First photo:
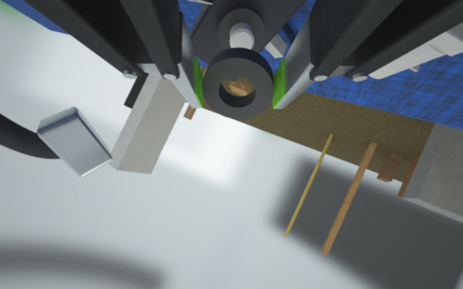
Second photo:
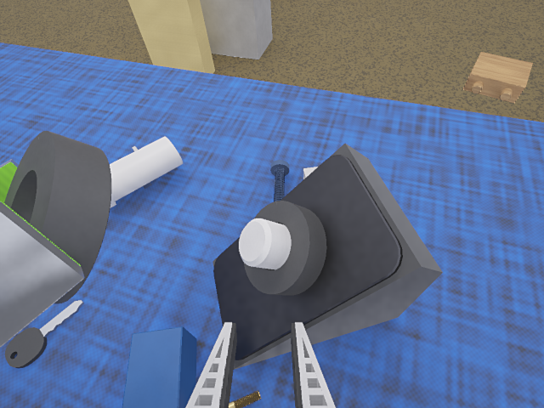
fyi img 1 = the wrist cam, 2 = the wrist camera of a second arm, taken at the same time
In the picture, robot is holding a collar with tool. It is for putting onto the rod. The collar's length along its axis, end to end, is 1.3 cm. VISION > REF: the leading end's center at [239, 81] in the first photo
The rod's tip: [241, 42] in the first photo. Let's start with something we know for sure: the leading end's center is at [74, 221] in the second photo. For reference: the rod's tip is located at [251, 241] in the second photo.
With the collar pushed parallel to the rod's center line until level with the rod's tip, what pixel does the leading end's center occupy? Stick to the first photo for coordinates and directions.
[236, 37]

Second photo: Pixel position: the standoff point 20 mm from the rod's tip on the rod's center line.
[214, 233]

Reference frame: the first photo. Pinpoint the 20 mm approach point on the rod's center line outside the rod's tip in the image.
[243, 52]

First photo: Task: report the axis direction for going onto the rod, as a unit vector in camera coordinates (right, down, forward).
[0.00, -0.77, 0.63]

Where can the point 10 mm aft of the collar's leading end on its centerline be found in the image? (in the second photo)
[32, 215]

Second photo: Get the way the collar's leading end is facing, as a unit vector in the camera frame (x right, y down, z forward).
[0.62, 0.21, 0.76]

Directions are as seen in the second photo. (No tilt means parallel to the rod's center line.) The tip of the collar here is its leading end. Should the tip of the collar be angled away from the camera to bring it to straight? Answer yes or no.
no

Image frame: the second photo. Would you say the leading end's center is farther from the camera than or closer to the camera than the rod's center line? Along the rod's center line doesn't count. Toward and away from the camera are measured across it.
Closer

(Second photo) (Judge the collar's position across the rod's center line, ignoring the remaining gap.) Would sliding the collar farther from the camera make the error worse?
No

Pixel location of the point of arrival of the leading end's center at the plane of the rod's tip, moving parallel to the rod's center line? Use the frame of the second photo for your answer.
[254, 254]

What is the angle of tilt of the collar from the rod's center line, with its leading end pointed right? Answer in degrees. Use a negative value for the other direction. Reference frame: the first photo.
8.0

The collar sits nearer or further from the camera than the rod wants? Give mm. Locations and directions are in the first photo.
Nearer, 4.7 mm.

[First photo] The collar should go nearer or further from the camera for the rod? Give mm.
Further, 4.7 mm.

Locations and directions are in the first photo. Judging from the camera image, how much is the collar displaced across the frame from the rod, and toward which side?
4.8 mm toward the left
